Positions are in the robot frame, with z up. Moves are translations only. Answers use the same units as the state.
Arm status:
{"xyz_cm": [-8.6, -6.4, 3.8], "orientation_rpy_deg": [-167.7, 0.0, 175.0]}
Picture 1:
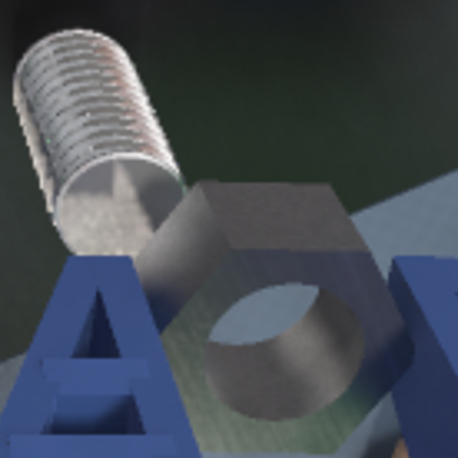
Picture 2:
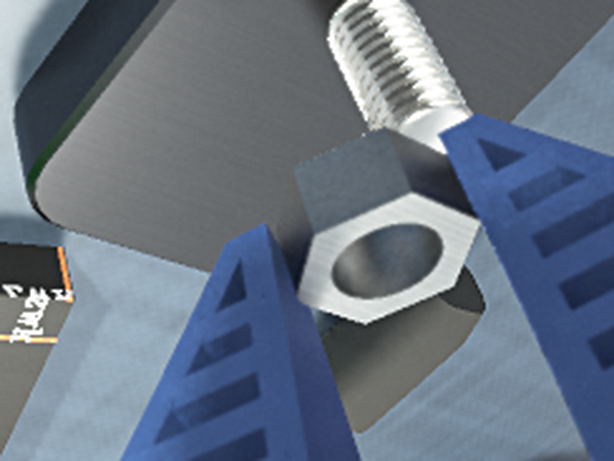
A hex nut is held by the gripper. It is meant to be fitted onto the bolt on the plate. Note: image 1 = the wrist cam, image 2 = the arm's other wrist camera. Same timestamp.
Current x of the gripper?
-8.6 cm
